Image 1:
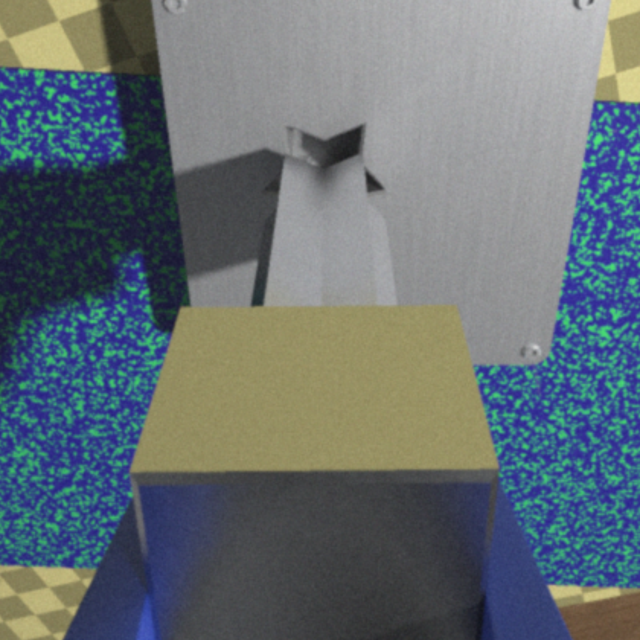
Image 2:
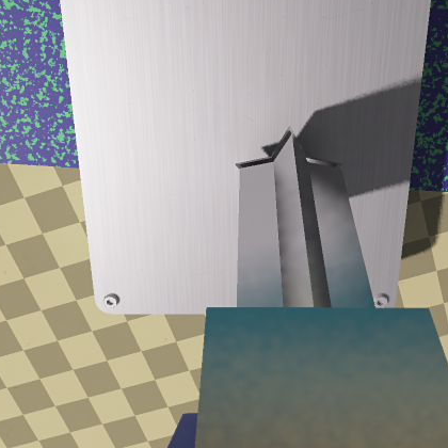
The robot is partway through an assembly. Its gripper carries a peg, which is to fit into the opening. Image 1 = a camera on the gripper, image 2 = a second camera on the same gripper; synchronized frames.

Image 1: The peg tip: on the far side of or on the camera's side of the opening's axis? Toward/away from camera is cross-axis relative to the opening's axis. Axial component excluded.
Far side
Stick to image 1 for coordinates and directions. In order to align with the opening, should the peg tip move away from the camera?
No
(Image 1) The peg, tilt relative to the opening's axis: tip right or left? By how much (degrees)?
0 degrees
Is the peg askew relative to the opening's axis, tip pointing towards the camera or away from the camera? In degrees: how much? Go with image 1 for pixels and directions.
Away, 6 degrees
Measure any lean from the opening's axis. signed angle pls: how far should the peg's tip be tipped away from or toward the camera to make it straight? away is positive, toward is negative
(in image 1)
-6°
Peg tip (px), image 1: (324, 201)
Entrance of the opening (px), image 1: (324, 174)
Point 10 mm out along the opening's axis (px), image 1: (324, 193)
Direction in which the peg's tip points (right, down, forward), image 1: [0.00, -0.47, 0.88]
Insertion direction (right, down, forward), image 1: [0.00, -0.56, 0.83]
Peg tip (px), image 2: (289, 182)
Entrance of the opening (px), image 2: (288, 180)
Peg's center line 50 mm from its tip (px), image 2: (300, 279)
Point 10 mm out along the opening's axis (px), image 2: (289, 192)
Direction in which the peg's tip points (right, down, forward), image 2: [0.00, -0.56, 0.83]
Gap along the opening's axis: 8.7 mm
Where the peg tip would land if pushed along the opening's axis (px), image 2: (288, 171)
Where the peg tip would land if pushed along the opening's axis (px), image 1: (325, 184)
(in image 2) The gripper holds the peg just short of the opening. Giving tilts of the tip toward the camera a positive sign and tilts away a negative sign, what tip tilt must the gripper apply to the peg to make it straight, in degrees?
-6°
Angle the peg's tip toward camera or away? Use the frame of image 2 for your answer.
away
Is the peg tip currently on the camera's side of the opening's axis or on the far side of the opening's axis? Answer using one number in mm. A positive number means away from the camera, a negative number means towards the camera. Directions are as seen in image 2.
-2.8
